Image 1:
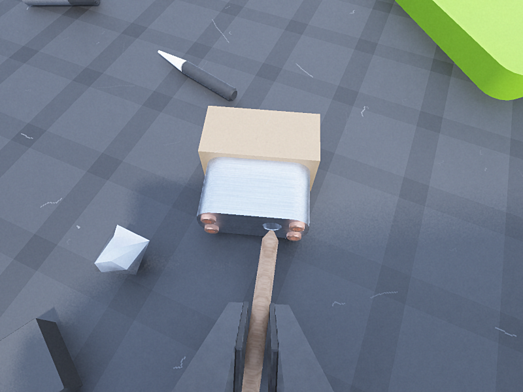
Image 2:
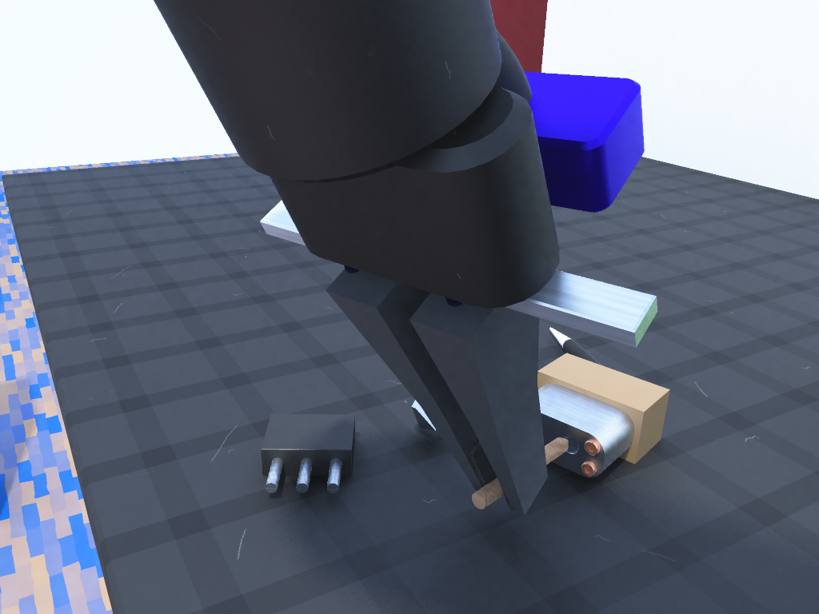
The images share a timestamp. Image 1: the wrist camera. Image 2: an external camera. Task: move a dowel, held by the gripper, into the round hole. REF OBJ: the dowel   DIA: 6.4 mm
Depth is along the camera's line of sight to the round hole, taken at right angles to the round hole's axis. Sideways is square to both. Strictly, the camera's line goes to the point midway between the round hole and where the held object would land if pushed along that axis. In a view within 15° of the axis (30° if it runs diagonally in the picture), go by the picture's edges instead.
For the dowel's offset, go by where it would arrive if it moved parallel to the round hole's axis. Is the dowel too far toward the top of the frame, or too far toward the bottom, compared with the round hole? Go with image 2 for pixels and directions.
Too far toward the top

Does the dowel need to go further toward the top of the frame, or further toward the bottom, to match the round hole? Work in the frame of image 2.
Further toward the bottom

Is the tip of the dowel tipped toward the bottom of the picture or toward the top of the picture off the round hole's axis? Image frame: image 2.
down

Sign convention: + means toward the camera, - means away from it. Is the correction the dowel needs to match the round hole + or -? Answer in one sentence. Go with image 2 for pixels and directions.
The correction is -.

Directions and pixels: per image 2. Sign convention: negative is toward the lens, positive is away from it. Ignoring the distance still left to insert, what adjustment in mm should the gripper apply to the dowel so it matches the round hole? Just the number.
2.9

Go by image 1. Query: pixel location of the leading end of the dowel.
(271, 231)

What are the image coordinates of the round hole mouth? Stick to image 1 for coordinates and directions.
(271, 226)

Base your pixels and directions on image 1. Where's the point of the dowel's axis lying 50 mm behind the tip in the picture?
(251, 372)

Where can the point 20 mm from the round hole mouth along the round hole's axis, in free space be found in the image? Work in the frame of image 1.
(268, 274)

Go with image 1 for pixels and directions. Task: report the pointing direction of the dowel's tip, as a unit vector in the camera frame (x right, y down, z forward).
[0.14, -0.87, 0.47]

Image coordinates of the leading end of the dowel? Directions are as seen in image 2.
(566, 441)

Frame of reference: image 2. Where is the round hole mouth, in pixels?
(570, 444)

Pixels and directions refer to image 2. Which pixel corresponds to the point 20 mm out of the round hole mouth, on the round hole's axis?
(544, 465)

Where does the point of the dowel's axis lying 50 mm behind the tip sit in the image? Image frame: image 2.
(489, 493)

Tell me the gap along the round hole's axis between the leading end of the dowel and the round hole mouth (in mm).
3.5 mm

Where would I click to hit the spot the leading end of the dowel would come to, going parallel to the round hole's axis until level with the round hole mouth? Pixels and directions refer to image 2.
(571, 437)

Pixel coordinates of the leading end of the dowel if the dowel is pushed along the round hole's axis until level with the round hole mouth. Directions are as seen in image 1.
(272, 223)
